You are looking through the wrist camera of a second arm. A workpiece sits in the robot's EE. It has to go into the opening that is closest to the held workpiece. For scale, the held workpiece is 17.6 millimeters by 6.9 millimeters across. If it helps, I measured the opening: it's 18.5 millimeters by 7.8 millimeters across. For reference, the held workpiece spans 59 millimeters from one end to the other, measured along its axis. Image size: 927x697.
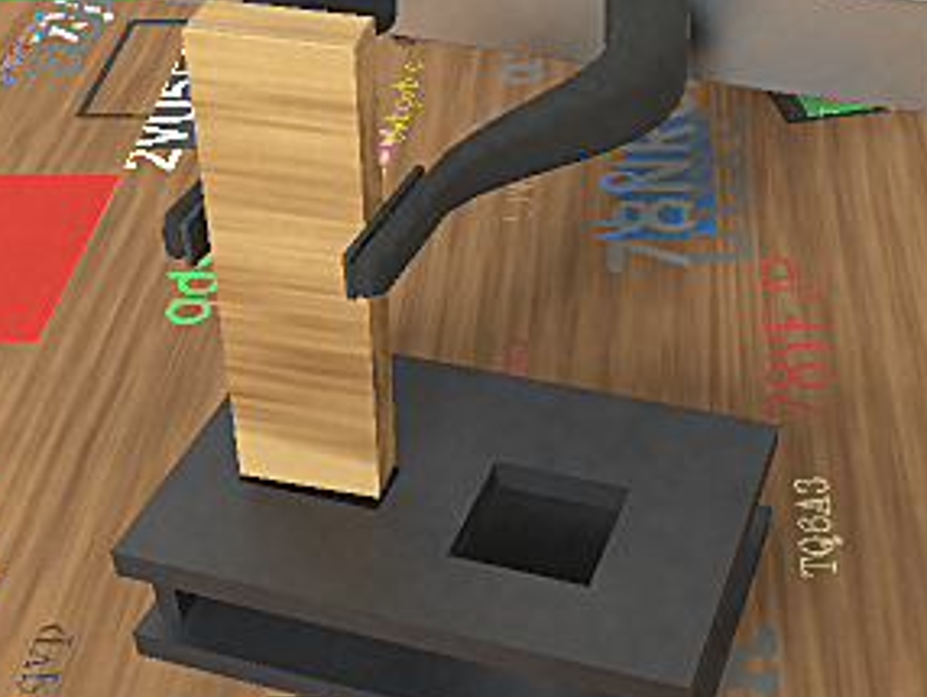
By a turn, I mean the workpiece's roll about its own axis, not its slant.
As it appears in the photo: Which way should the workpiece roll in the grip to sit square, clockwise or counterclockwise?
clockwise
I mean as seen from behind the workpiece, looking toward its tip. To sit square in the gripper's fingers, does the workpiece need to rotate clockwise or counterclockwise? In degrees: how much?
9° clockwise
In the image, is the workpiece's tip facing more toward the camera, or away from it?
away
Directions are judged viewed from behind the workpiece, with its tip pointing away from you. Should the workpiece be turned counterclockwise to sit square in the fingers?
no
